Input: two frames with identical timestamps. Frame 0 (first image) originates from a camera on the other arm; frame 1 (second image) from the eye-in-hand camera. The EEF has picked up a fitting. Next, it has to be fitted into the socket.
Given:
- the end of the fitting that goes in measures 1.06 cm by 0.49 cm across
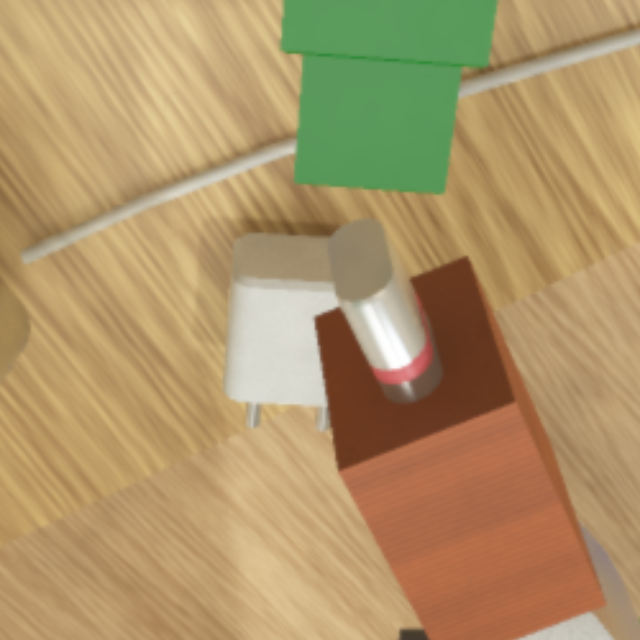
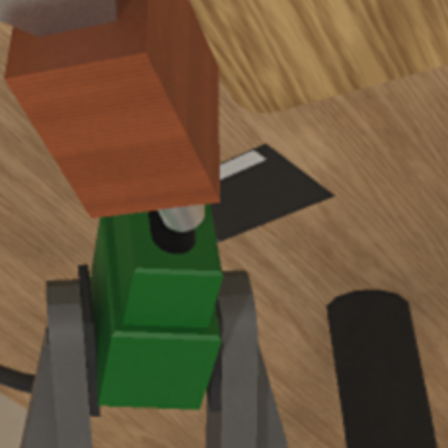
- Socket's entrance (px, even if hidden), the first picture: (369,128)
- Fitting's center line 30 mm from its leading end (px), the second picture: (94,22)
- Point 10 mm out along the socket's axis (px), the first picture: (358,234)
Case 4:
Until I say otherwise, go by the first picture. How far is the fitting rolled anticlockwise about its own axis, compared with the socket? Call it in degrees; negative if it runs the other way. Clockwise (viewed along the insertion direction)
-8
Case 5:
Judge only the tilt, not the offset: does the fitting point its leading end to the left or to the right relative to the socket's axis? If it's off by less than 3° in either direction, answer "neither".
Left
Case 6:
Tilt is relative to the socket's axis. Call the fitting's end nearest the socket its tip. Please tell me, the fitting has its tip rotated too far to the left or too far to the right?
Too far to the left.
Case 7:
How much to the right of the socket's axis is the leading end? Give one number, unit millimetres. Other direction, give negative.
0.3
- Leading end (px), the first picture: (359,258)
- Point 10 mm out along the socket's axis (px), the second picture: (182,164)
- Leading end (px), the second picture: (185,194)
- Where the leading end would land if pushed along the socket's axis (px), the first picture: (369,158)
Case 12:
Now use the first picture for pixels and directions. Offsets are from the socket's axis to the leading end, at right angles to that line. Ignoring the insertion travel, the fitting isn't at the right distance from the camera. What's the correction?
Move it farther from the camera.
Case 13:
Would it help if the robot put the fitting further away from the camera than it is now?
Yes
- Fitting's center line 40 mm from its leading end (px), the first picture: (523,593)
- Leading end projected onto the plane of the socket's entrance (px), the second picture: (173,242)
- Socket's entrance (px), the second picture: (170,216)
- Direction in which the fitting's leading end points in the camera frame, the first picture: [-0.36, -0.81, -0.46]
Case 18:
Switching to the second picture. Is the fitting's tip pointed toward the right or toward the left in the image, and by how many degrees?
Toward the right, 25°
